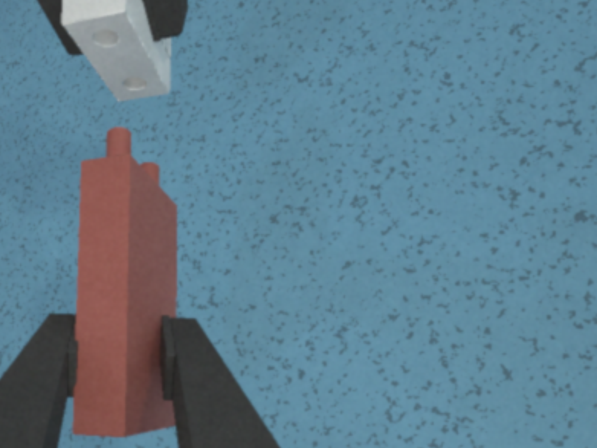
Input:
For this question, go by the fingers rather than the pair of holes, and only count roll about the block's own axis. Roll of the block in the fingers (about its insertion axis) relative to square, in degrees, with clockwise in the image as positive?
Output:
-23°
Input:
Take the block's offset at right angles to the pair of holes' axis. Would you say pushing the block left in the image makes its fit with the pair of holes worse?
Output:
No
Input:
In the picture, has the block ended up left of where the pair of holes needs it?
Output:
No
